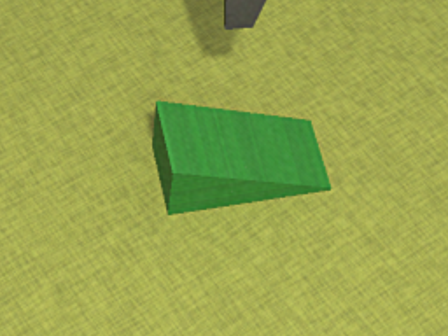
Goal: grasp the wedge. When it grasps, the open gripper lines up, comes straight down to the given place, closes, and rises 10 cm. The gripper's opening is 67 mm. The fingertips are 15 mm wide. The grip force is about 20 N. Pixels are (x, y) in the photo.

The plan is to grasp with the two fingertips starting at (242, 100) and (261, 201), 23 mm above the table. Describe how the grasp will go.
It's held firmly, and lifts cleanly.
